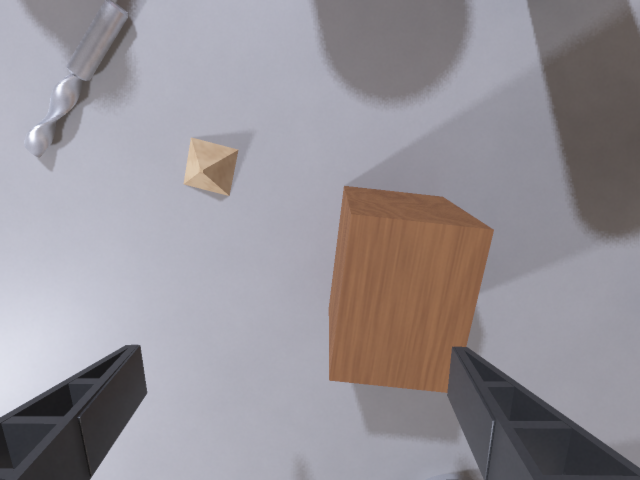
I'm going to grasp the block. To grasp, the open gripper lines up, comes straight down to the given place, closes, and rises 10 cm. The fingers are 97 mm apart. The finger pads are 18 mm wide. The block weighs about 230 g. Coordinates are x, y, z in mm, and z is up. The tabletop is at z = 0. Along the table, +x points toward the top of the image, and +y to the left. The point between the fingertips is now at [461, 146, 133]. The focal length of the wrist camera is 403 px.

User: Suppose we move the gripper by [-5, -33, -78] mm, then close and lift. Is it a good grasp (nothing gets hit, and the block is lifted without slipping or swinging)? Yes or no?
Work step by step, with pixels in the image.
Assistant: Open fingertips: [276, 287] and [468, 288]
Their height above the table: 55 mm
Way in: clear.
The fingers overlap it by 24 mm from their tips.
Width at the pads: 61 mm
Once gripped, the pads press on it head-on.
Weight: about 230 g
Center of mass: [392, 277], 1 mm horizontally from the middle of where it's gripped
The pads can hold that.
Answer: Yes

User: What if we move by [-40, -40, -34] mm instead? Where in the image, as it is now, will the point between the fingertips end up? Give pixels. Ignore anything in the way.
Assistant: [396, 405]

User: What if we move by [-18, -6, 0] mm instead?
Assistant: [316, 418]
